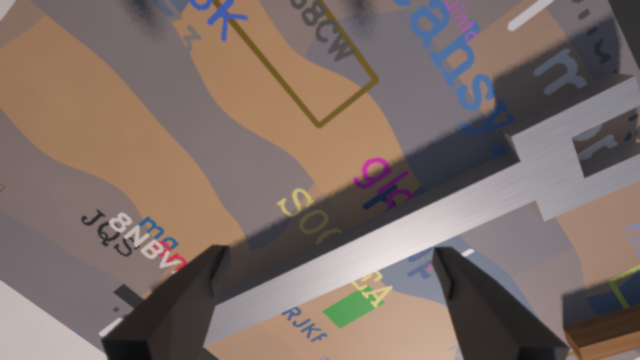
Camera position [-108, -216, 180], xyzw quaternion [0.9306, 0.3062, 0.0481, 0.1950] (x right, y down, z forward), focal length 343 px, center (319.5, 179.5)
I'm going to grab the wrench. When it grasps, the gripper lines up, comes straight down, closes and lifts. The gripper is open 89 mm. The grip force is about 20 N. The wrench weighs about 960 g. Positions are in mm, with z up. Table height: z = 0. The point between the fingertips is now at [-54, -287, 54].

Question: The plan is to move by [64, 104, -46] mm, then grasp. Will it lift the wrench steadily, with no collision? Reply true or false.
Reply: false

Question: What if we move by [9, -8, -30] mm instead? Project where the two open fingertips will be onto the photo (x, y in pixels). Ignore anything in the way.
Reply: [251, 238] and [418, 240]

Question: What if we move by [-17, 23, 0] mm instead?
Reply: [223, 195] and [441, 196]

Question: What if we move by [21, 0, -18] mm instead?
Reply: [275, 252] and [453, 254]
